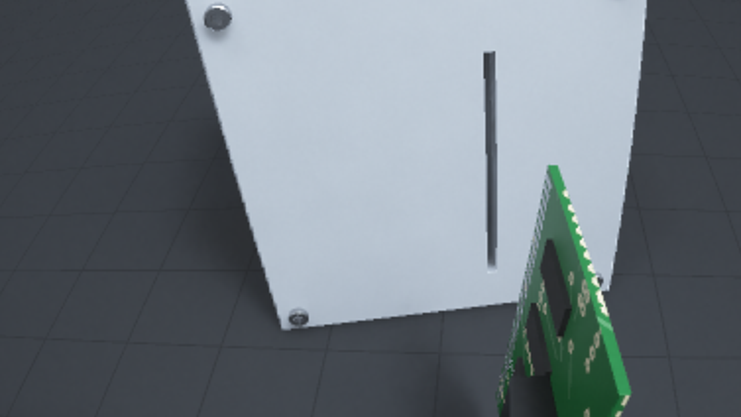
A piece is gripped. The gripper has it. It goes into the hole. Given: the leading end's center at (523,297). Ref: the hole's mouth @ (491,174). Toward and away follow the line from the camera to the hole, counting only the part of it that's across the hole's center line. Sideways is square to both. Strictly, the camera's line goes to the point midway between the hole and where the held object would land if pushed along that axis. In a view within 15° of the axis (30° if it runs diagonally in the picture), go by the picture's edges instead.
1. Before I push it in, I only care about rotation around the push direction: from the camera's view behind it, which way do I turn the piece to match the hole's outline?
Counterclockwise
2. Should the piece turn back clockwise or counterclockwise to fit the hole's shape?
counterclockwise
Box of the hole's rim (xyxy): [483, 52, 496, 272]
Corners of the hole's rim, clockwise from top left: (483,53), (495,52), (496,271), (487,272)
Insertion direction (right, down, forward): [-0.05, -0.72, 0.69]
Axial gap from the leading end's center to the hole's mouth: 36.7 mm
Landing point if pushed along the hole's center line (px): (488,179)
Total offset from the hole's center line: 1.3 mm
